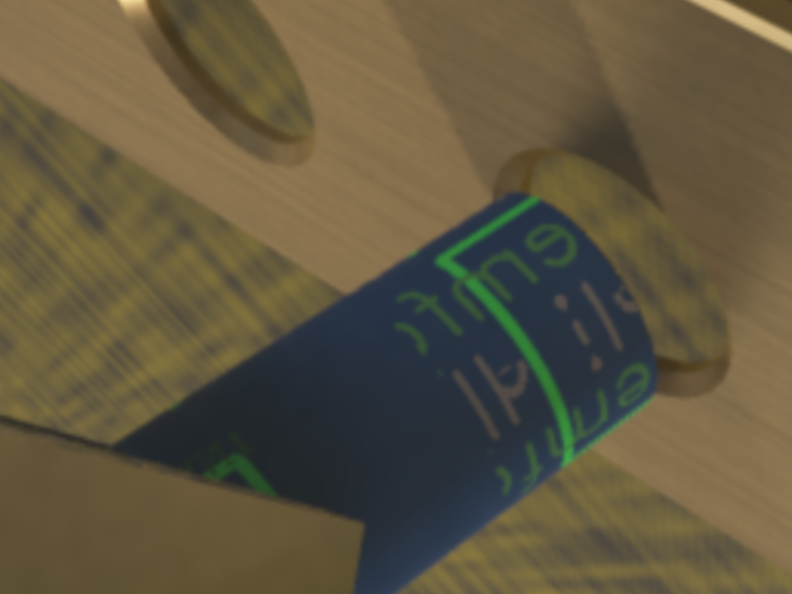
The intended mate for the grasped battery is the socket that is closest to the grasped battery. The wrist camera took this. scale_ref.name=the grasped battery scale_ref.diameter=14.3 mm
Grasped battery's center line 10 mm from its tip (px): (441, 396)
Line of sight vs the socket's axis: 59°
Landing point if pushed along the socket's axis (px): (602, 276)
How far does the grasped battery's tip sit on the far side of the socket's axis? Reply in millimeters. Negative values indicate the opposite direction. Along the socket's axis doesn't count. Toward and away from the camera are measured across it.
0
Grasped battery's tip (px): (577, 301)
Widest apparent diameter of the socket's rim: 269 px
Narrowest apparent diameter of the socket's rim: 135 px
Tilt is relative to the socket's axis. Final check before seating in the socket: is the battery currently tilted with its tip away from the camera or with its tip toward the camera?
It is tilted with its tip 5° toward the camera.
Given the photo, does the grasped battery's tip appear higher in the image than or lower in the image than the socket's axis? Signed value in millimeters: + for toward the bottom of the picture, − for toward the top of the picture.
0
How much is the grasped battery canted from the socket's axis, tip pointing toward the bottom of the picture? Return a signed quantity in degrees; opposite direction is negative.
8
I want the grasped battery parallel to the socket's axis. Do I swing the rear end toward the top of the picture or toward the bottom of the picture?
Down
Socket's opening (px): (609, 281)
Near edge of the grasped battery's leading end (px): (616, 260)
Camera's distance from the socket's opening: 8.1 cm
